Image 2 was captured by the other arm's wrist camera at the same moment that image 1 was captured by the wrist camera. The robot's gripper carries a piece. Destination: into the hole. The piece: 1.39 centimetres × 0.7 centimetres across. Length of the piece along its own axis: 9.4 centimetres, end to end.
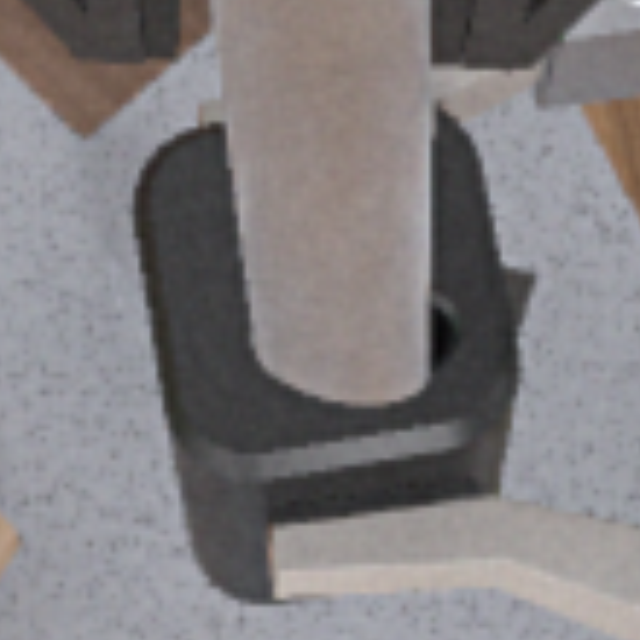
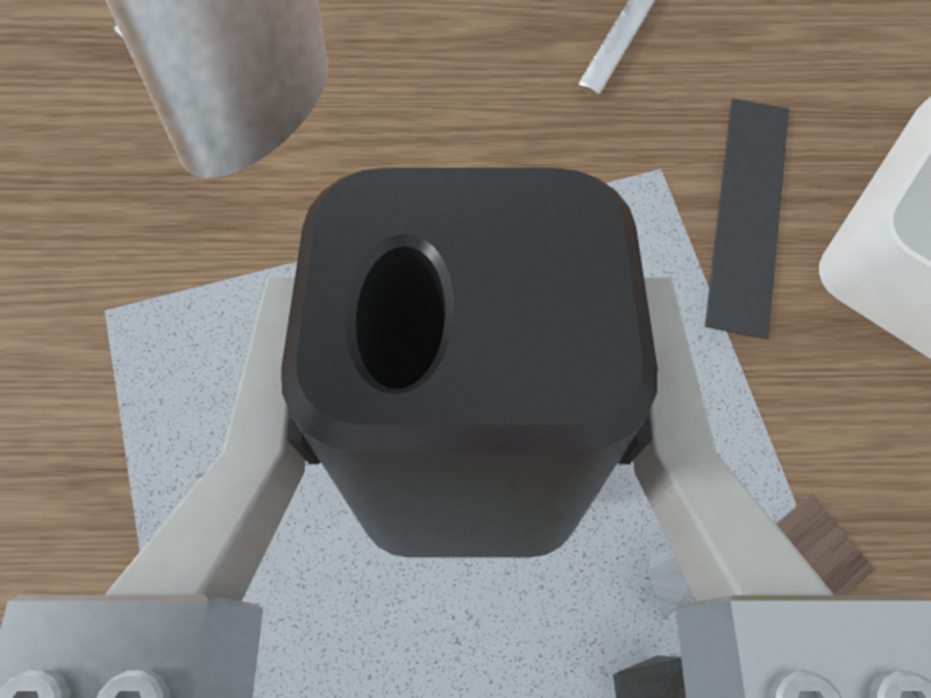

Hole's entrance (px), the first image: (368, 338)
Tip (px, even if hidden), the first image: (341, 363)
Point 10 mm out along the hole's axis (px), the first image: (369, 300)
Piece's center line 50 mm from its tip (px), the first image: (325, 86)
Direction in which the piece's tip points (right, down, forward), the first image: [0.05, 0.37, 0.93]
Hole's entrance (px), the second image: (399, 308)
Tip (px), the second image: (260, 114)
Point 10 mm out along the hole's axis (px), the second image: (387, 239)
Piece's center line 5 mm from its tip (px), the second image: (241, 48)
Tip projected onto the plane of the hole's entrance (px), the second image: (317, 274)
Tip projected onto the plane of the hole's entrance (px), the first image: (341, 430)

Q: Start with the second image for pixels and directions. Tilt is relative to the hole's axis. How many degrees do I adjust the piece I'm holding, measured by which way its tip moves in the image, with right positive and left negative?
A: 3°

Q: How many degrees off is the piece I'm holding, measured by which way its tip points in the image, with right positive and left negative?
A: -3°

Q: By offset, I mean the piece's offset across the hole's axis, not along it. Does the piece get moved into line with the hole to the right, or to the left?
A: right

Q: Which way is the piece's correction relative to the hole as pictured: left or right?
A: Right

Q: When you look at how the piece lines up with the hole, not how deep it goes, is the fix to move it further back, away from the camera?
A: No

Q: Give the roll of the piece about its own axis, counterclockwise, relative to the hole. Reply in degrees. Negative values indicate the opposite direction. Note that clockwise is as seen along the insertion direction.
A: -23

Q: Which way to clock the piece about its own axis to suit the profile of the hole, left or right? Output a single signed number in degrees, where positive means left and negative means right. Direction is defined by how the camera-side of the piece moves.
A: -23
